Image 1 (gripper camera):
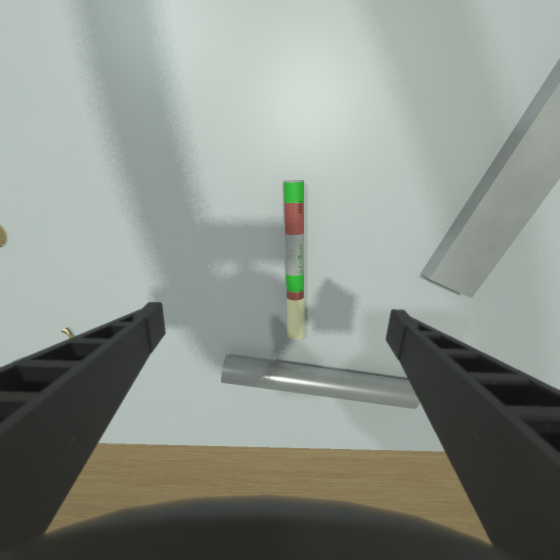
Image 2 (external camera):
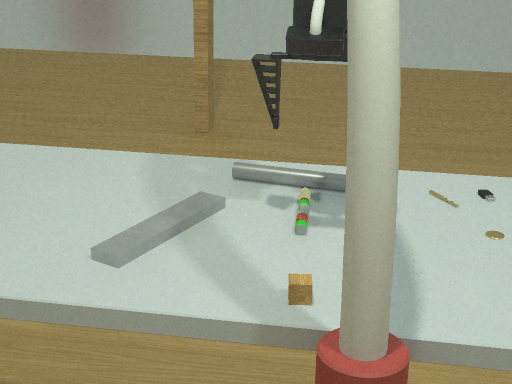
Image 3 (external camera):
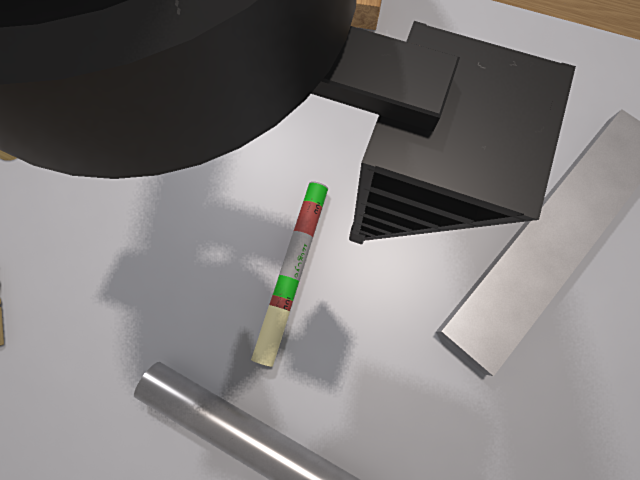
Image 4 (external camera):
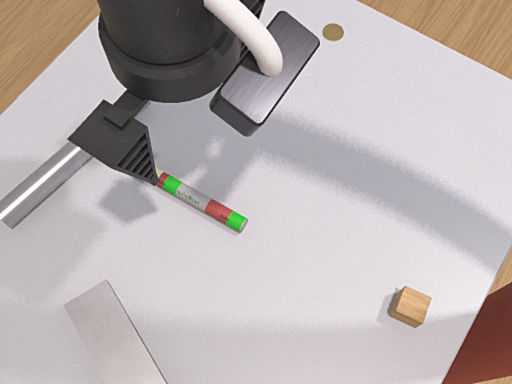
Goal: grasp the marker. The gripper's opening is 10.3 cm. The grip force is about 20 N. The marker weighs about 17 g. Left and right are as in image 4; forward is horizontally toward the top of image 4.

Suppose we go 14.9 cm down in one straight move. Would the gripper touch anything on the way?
Yes.
